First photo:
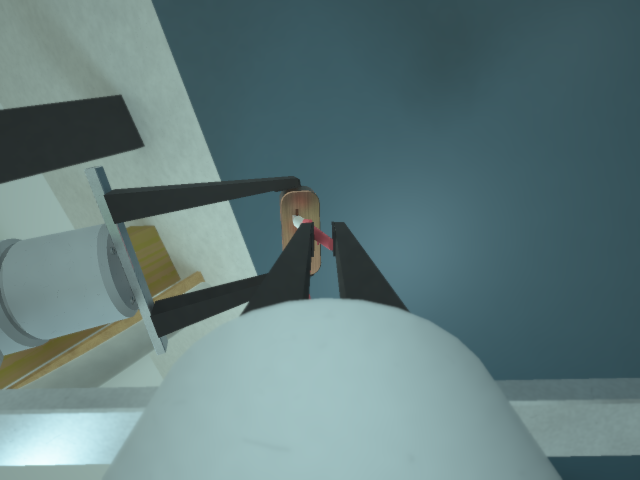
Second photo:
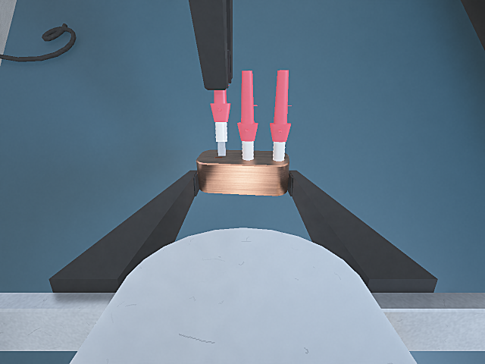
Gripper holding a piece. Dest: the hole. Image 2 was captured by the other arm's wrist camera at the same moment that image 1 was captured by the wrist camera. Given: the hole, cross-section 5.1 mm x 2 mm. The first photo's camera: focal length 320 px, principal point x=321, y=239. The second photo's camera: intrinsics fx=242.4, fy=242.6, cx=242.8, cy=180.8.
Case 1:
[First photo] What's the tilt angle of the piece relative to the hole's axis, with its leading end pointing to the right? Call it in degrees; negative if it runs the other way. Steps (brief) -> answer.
Leading end at x=293, y=218
50 mm back along its center line: x=322, y=238
If it were straight, that would be at x=301, y=242
The difference has a component of 21.6 px to the right
At about 1.92 px/mm, that's 21.6 / 1.92 = 11.3 mm
Its tail end leans asin(11.3 / 50) = 13° that way, so its leading end points to the left
Answer: -13
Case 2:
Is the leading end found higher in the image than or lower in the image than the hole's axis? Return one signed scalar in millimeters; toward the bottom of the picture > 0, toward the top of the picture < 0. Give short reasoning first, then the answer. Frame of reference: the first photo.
Leading end at x=293, y=218, hole at x=297, y=212
Gap along the axis ≈ 2.5 mm
Pushed straight in, it lands at x=293, y=217
Its miss has a component of 4.8 px toward the bottom of the picture
Scale that way ≈ 1.46 px/mm
Offset = 4.8 / 1.46 = 3.3 mm
Answer: 3.3
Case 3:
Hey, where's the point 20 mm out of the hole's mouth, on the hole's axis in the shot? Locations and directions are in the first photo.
x=300, y=220
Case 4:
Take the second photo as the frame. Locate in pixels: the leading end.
x=222, y=155
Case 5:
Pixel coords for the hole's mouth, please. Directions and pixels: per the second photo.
x=218, y=157
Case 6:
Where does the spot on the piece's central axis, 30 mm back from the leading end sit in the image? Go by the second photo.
x=220, y=107
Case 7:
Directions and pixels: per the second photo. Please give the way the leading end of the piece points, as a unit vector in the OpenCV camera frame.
[0.01, 0.97, 0.25]
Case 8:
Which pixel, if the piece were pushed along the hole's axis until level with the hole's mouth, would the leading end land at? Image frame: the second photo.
x=222, y=159
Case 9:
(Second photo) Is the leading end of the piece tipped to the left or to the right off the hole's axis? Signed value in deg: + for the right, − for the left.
-2
